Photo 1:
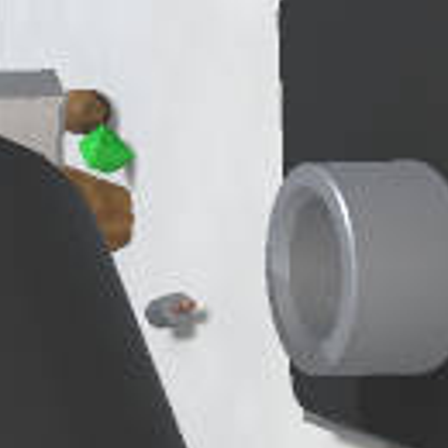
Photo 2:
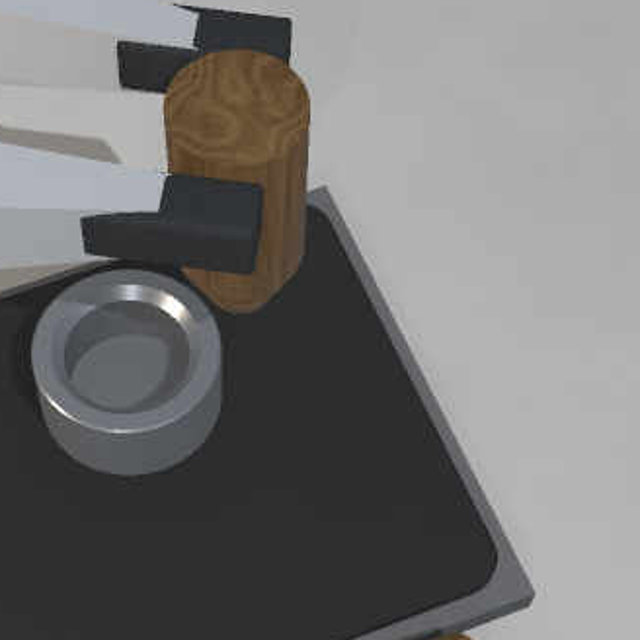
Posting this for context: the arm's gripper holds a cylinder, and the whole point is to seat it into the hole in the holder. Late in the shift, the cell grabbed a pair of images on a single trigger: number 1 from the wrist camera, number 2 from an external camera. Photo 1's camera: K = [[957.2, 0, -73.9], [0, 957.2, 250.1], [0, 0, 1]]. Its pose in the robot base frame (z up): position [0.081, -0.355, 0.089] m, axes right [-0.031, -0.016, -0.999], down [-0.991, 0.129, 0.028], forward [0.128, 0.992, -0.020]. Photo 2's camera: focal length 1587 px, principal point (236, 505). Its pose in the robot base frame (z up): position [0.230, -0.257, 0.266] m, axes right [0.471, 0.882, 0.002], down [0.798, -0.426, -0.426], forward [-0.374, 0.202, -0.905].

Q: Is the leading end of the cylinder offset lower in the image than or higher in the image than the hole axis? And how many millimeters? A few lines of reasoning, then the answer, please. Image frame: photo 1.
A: Tip at (126, 216), hole at (304, 269)
Gap along the axis ≈ 23.7 mm
Pushed straight in, it lands at (261, 212)
Its miss has a component of 57.7 px up in the image
Scale that way ≈ 6.04 px/mm
Offset = 57.7 / 6.04 = 9.6 mm
So: 9.6 mm higher

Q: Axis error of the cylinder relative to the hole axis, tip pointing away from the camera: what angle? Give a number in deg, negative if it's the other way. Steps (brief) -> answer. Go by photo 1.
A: If it were straight, the cylinder would be seen about 77° from end-on
It's seen about 76° from end-on
Its rear end leans 77 - 76 = 1° closer to the camera, so its tip points farther from the camera
So: +1

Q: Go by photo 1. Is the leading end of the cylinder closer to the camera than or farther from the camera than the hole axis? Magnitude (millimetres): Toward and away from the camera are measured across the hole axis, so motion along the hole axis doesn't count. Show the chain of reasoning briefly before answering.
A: Photo 1: tip at (126, 216), hole at (304, 269)
Photo 2: tip at (240, 286), hole at (126, 348)
Let g be the gap along the axis, d the offset away from photo 1's camera, and s the offset downward in photo 1
s ≈ -9.5 mm
In photo 1 it looks 28.5 mm out along the axis: 0.92 g + 0.38 d + 0.01 s = 28.5
In photo 2 it looks 19.3 mm across the axis (right is positive): 0.97 d - 0.23 s = 19.3
Solving: g = 23.8 mm, d = 17.6 mm
So: 17.6 mm farther

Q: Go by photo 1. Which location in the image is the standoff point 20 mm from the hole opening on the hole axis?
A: (177, 273)

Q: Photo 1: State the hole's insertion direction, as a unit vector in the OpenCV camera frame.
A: [1.00, -0.03, 0.02]

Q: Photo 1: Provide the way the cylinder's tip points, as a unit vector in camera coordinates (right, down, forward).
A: [1.00, -0.03, 0.03]

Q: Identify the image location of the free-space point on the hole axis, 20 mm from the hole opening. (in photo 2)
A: (118, 284)

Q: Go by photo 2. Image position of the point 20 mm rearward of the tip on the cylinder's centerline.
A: (238, 212)

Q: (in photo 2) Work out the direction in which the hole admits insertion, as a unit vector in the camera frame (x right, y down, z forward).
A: [0.00, 0.43, 0.90]

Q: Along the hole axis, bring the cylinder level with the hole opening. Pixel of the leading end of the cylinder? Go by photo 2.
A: (239, 361)

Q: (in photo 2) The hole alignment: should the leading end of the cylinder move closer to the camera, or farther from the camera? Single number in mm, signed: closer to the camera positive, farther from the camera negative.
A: -3.9

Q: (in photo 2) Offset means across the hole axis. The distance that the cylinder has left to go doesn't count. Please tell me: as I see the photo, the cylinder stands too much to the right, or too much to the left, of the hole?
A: Too much to the right
